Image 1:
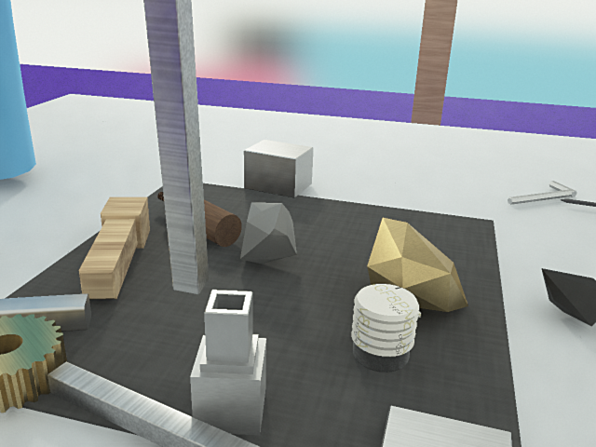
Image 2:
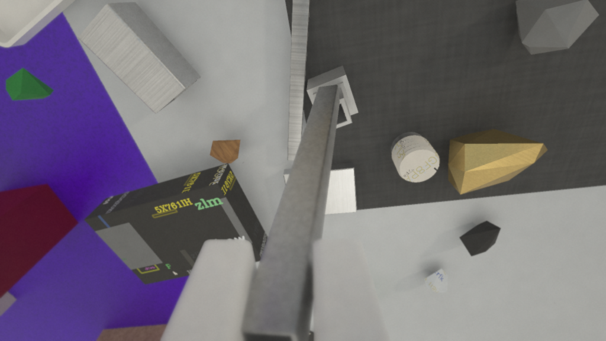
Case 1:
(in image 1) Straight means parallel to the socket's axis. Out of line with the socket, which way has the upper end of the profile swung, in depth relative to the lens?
Toward the lens
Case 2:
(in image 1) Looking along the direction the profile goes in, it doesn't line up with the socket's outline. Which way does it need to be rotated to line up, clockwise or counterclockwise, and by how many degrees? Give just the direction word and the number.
counterclockwise 12.3
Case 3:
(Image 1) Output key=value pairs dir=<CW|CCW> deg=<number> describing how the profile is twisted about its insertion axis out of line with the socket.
dir=CW deg=12.3
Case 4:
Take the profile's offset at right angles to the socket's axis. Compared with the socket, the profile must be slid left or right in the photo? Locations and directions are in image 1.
Right
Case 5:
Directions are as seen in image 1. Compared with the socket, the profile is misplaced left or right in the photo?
Left
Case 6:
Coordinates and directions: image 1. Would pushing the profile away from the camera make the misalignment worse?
Yes
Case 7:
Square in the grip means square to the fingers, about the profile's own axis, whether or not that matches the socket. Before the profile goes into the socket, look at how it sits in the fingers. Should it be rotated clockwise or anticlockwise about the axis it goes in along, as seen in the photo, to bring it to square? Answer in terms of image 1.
It should be rotated clockwise.
